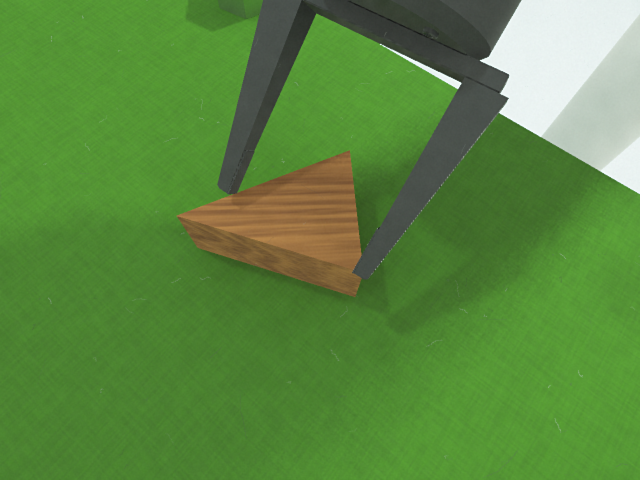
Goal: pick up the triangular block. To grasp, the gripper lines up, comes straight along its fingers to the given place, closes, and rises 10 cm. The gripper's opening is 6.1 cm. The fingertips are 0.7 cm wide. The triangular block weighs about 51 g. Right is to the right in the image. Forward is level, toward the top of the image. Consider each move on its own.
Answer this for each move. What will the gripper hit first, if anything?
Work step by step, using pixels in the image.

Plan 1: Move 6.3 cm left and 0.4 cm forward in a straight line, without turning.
Path of the gripper's tip: (290, 230) to (137, 222)
Height above the table: 4.2 cm to 4.2 cm
Nothing is in the way.
Answer: Nothing

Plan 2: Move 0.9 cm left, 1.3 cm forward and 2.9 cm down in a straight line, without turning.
Path of the gripper's tip: (290, 230) to (276, 231)
Height above the table: 4.2 cm to 1.4 cm
After 0.6 cm, a finger hits the triangular block at (352, 267).
Answer: The triangular block
